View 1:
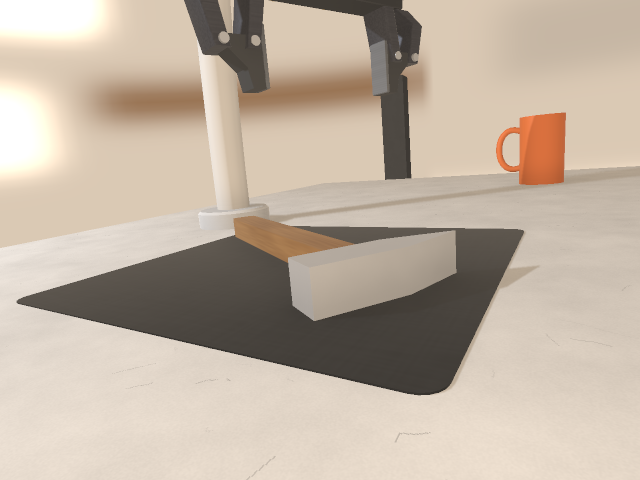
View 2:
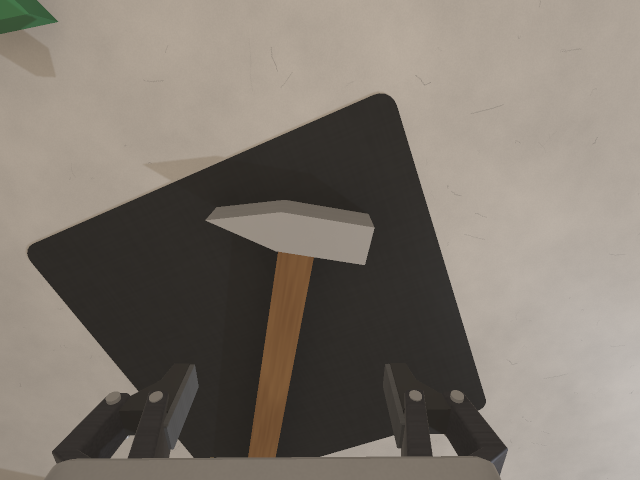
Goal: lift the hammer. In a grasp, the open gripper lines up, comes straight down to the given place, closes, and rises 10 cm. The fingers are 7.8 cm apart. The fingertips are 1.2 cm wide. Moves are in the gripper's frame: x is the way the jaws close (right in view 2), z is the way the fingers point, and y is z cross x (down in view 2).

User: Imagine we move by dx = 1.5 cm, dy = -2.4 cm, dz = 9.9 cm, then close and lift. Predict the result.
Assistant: A finger hits the hammer on the way in.
